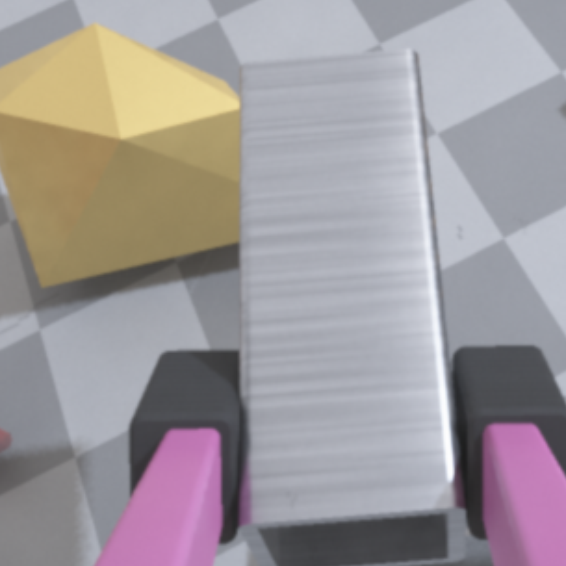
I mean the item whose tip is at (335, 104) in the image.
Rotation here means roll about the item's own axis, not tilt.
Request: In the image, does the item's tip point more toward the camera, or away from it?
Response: away

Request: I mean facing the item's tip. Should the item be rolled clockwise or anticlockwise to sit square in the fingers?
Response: anticlockwise

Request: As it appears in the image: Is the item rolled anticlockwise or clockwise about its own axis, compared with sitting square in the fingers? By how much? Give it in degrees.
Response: 4° anticlockwise
